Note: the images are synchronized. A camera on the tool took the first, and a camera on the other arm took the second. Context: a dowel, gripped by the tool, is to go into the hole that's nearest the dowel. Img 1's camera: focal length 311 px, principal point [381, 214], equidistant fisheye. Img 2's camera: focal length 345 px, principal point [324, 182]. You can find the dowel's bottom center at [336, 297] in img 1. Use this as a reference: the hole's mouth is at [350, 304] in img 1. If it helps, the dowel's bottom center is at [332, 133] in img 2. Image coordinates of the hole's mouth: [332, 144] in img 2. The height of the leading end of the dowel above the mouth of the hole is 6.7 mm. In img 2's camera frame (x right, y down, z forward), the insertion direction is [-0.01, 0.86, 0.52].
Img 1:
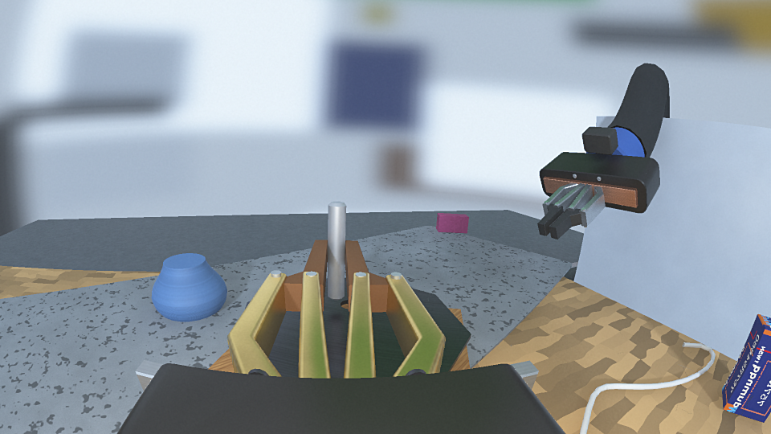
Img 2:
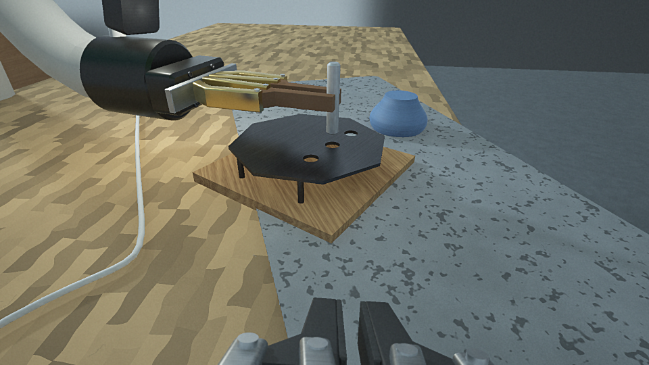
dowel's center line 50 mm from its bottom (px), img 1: [336, 220]
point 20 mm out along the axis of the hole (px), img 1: [350, 276]
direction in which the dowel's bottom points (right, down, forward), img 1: [-0.05, 0.98, 0.20]
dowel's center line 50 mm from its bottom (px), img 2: [333, 76]
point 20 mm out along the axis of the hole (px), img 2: [333, 123]
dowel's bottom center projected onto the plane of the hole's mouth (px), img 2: [332, 140]
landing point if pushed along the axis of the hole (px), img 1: [336, 306]
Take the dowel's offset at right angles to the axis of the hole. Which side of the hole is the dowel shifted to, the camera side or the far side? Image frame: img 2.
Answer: The far side, 10 mm.
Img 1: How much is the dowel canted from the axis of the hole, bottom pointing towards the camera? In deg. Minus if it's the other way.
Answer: 0.0
